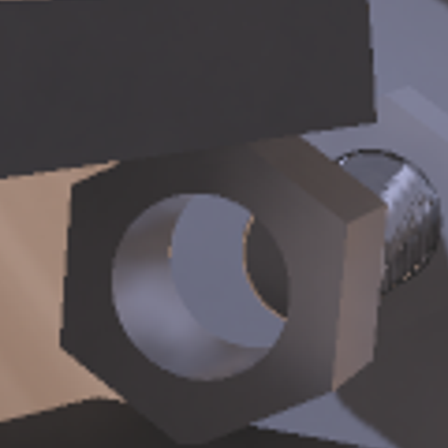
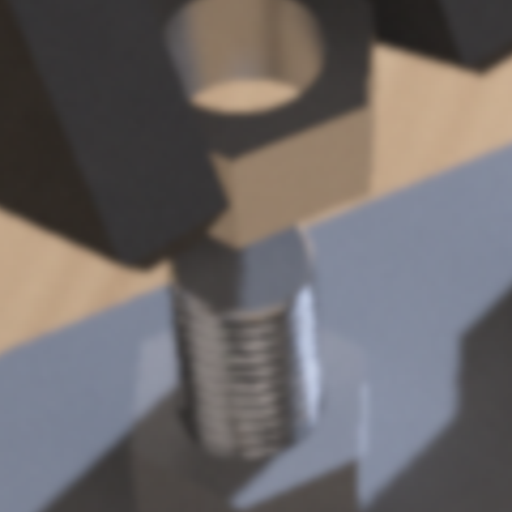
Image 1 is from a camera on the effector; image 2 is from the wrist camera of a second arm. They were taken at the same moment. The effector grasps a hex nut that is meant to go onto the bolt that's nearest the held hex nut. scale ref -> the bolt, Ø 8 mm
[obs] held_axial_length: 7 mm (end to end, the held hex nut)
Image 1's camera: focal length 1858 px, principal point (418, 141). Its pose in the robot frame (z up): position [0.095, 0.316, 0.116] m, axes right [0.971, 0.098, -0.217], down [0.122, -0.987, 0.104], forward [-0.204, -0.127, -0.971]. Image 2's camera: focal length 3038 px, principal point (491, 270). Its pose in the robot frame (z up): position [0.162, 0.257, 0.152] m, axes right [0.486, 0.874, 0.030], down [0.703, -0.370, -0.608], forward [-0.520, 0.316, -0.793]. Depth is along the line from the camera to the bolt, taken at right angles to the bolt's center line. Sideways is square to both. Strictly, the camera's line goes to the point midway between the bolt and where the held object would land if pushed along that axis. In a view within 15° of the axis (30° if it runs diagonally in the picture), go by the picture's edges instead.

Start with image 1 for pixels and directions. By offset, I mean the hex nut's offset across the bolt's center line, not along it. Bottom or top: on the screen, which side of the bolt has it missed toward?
top
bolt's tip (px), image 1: (311, 255)
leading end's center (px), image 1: (251, 261)
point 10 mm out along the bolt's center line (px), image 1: (252, 291)
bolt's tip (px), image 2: (241, 257)
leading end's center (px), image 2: (249, 139)
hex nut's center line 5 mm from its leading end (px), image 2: (243, 73)
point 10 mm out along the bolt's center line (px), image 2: (234, 136)
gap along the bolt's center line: 8.5 mm
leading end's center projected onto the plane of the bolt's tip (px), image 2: (254, 242)
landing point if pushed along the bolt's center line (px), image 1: (301, 233)

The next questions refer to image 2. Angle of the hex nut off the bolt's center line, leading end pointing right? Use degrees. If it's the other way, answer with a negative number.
1.1
